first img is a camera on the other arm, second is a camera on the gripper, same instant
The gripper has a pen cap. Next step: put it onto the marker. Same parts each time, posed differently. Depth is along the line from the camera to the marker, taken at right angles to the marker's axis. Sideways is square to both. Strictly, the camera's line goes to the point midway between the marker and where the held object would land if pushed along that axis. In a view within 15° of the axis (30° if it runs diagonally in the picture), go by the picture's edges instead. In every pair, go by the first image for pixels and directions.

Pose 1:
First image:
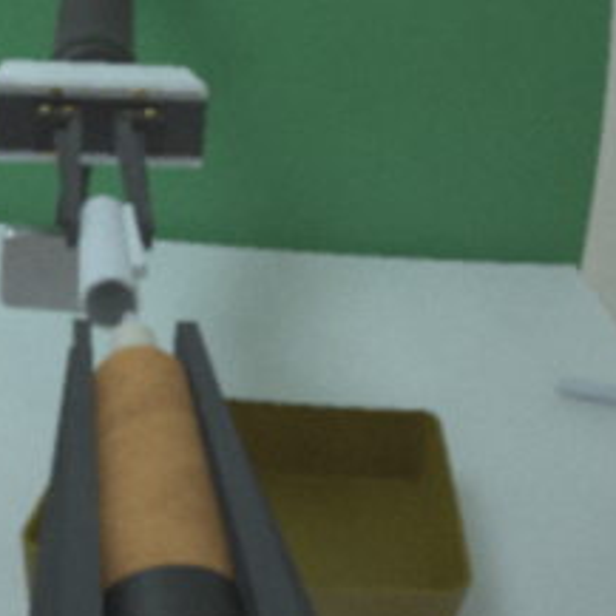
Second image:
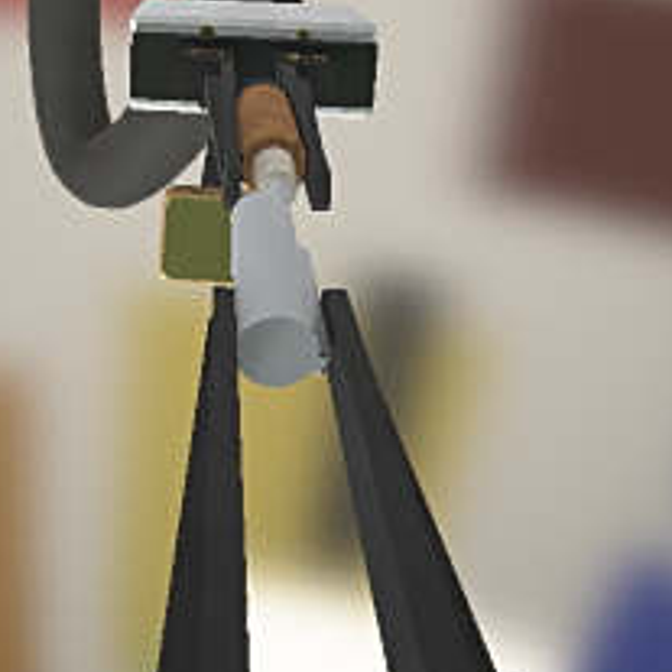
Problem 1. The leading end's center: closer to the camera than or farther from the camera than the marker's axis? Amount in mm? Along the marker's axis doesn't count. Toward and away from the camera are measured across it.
Closer, 3.2 mm

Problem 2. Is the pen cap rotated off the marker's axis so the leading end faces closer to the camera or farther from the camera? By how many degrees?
0°
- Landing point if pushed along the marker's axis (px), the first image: (110, 305)

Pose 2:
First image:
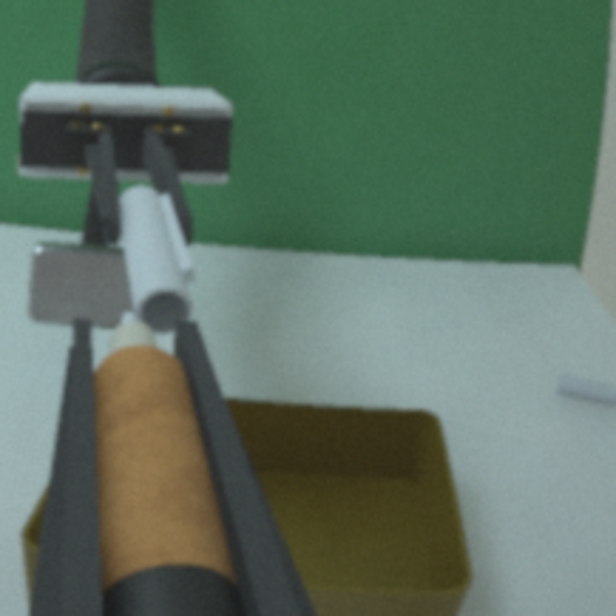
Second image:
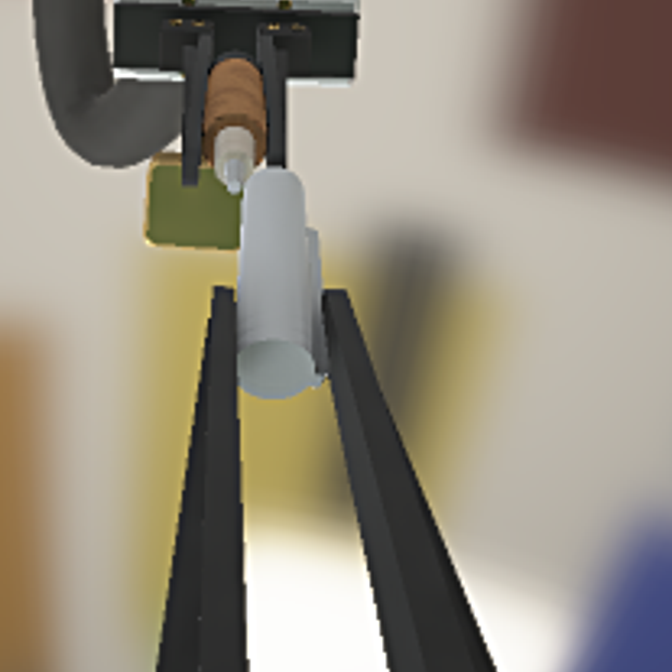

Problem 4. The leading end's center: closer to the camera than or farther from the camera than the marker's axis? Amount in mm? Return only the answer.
Farther, 3.2 mm

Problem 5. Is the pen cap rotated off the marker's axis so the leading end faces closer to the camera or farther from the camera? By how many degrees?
Farther, 7°
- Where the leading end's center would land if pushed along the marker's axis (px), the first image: (167, 325)

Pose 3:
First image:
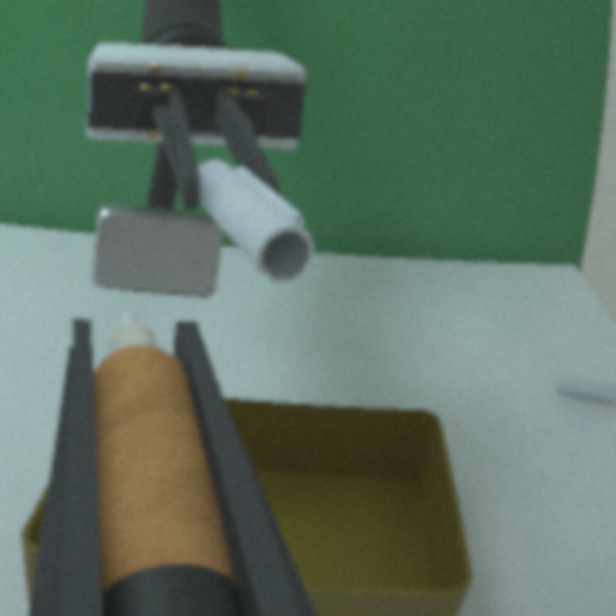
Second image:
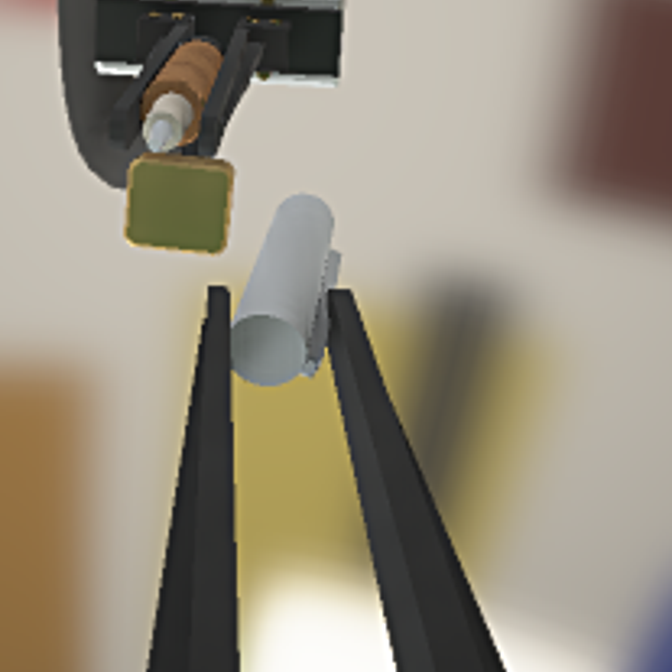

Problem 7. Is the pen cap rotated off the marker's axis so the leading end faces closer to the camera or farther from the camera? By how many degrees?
Farther, 3°
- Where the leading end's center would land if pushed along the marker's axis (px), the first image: (287, 256)

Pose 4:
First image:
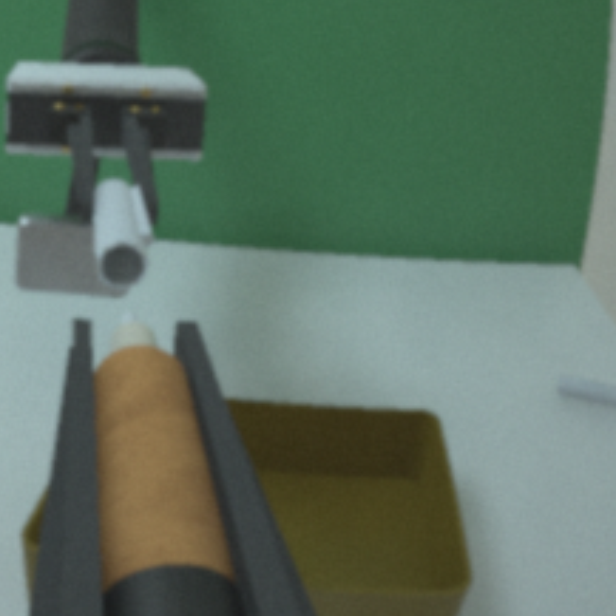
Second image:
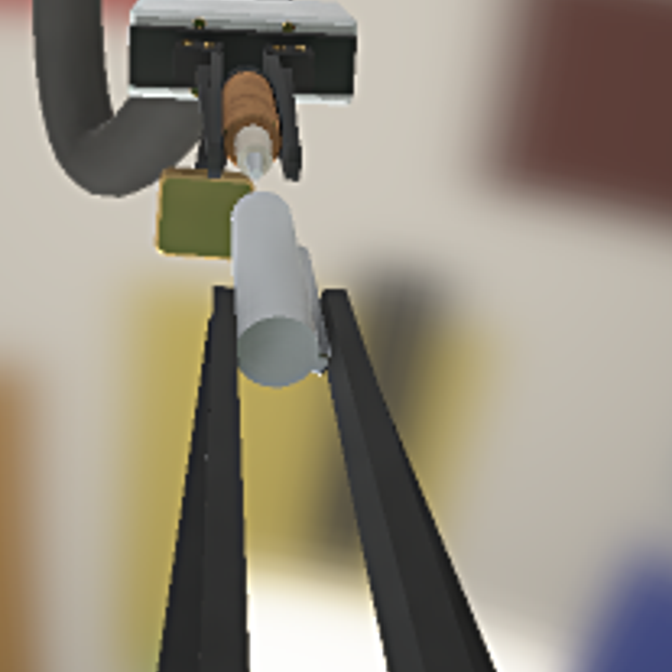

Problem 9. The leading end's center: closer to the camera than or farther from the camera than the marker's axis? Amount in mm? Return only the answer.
0.0 mm

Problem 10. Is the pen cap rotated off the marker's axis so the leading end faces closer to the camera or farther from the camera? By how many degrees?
0°
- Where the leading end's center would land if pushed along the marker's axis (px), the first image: (129, 318)

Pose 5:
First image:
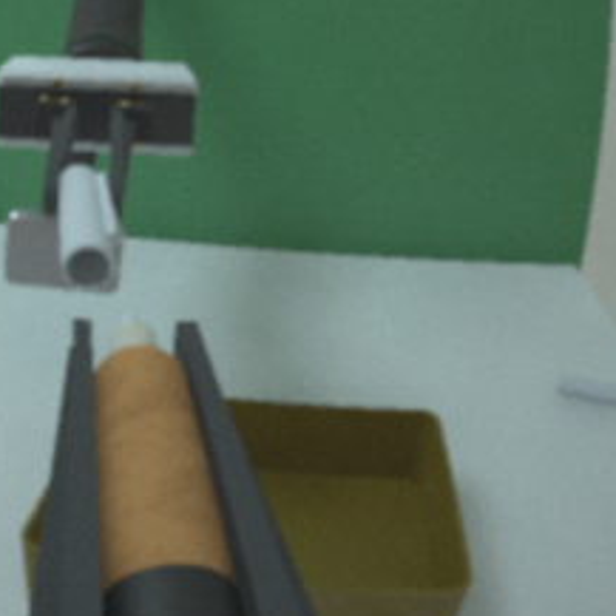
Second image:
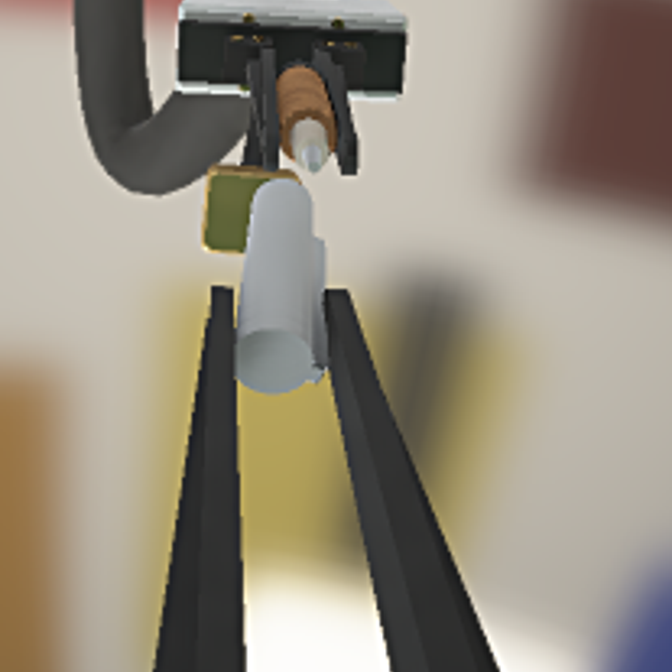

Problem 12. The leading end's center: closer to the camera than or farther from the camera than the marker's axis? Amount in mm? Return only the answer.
Closer, 0.6 mm

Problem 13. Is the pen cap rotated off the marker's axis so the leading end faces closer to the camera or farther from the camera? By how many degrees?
Farther, 6°
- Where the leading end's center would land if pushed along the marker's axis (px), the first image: (89, 318)

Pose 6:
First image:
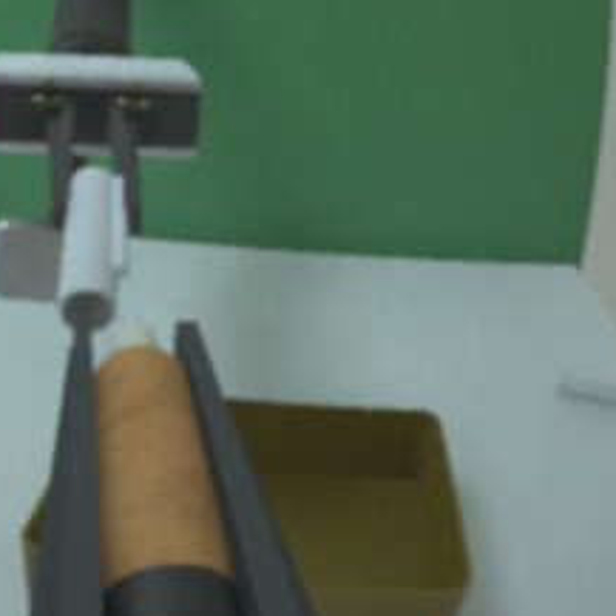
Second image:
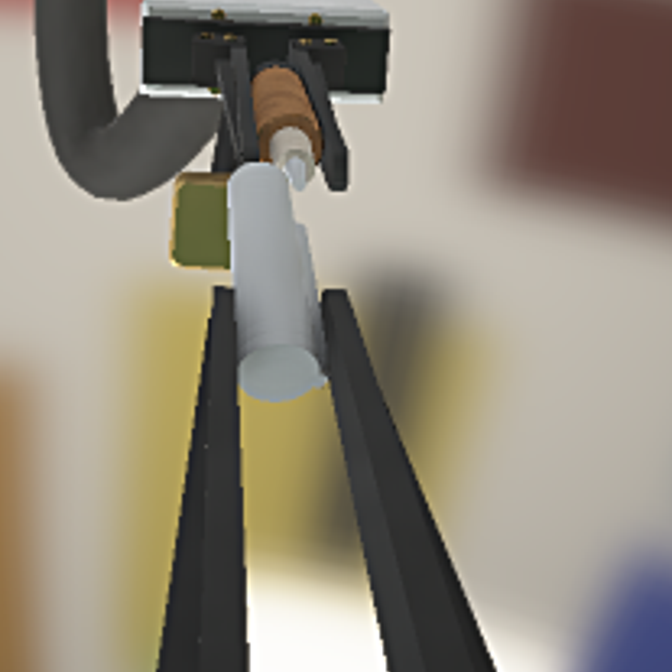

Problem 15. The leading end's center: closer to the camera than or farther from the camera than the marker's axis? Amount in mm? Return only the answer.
Closer, 1.4 mm

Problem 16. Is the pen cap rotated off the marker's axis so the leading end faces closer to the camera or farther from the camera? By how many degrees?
Farther, 12°
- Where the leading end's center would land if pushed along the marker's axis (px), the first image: (87, 315)
